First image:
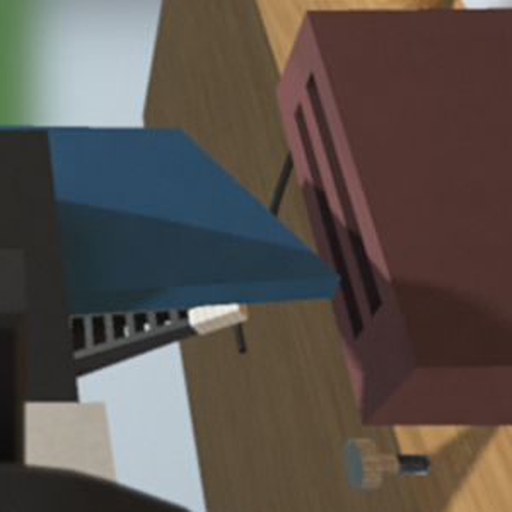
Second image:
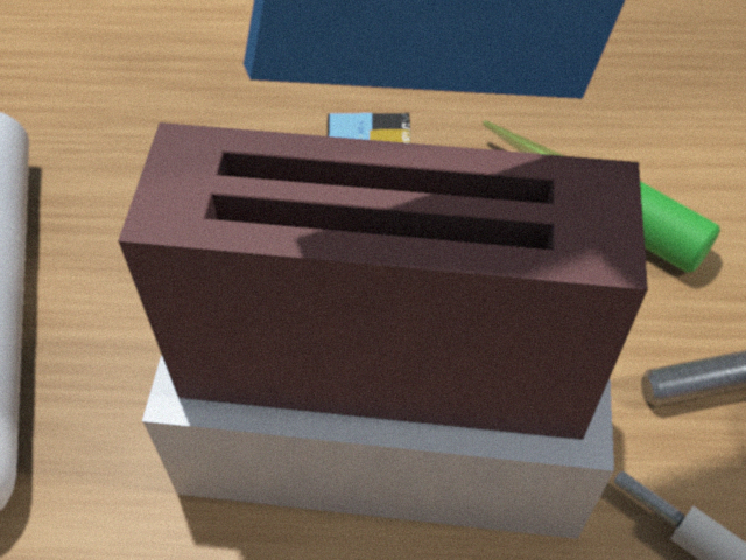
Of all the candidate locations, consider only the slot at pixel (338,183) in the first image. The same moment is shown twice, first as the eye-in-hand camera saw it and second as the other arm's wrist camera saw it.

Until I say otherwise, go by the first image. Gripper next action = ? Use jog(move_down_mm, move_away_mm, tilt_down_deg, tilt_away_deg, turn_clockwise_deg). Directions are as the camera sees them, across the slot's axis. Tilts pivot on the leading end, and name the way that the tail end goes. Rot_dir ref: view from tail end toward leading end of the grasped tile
jog(-3.7, 5.1, 0, 21, 24)
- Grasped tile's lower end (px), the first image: (246, 202)
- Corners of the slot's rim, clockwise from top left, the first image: (311, 70), (381, 303), (371, 317), (304, 87)
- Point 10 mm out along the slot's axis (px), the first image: (290, 183)
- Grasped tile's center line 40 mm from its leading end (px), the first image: (66, 205)
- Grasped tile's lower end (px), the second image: (424, 83)
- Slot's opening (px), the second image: (384, 177)
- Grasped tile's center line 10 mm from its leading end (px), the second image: (442, 25)
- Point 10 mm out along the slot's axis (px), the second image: (384, 136)
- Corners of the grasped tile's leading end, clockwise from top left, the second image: (242, 65), (569, 85), (582, 99), (249, 81)
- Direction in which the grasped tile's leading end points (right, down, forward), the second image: [-0.24, 0.75, 0.62]
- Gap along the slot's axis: 20.5 mm
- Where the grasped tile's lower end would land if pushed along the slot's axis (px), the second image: (419, 171)
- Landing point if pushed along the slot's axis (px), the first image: (349, 201)
